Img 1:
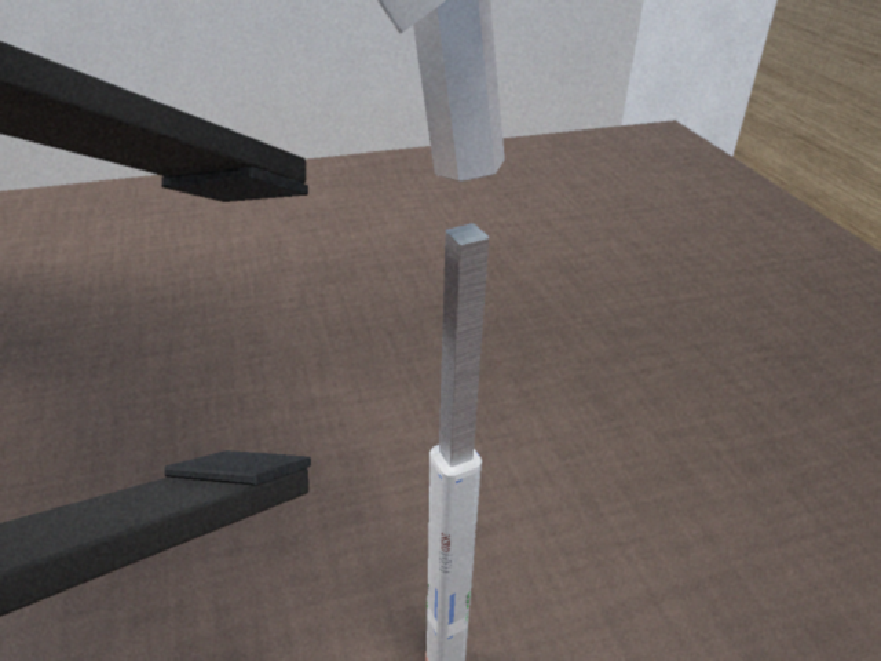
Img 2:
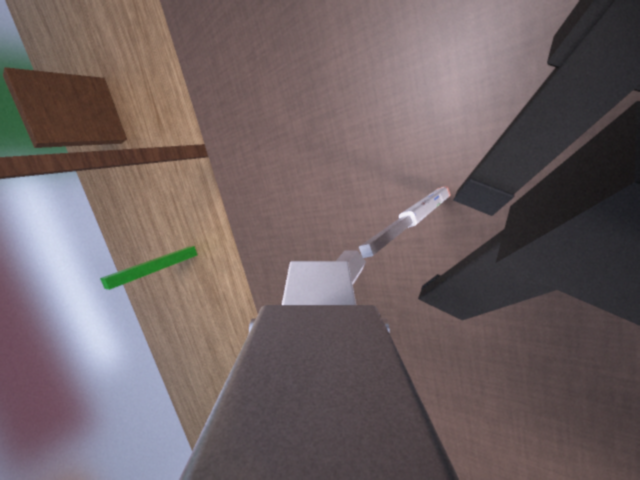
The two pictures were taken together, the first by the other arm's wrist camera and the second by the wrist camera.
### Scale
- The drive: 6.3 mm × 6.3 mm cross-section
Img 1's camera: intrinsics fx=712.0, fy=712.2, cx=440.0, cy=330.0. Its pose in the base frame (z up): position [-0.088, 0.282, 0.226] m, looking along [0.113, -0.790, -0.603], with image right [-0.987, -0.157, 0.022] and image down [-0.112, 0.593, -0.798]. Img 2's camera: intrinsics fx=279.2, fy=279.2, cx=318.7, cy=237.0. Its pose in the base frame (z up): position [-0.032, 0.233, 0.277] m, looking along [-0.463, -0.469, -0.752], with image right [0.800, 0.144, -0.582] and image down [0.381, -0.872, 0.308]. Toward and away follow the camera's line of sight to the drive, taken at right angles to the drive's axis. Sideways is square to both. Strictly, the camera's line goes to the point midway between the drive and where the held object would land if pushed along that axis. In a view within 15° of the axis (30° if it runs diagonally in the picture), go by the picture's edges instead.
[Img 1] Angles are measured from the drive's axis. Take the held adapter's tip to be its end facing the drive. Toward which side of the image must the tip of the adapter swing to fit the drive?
Left
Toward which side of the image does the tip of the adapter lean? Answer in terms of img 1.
Right
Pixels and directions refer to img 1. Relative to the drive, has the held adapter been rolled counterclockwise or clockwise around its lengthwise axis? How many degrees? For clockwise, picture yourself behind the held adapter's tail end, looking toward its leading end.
clockwise, 16°
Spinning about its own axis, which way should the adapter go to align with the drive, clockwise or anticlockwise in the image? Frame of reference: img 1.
It should go anticlockwise.
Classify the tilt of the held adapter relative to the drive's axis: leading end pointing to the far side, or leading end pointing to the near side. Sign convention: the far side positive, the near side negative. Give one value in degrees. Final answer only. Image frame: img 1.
-4
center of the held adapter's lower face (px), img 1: (470,168)
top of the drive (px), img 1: (467,233)
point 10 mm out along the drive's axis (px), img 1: (469,185)
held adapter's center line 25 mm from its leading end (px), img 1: (452,18)
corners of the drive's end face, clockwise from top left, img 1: (444,230), (473,223), (490,237), (460,245)
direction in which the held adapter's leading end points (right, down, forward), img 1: [0.13, 0.84, 0.53]
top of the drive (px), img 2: (366,251)
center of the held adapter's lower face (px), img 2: (353,260)
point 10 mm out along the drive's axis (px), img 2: (356,258)
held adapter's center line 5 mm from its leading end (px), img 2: (349,265)
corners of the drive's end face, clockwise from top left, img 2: (358,246), (369,244), (373,255), (362,258)
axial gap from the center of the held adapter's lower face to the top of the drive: 13.3 mm
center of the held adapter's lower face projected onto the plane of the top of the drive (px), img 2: (366,250)
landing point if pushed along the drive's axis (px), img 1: (466,234)
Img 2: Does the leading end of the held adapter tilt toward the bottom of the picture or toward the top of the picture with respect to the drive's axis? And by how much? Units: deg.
up, 10°
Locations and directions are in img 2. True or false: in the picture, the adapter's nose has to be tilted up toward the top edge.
False
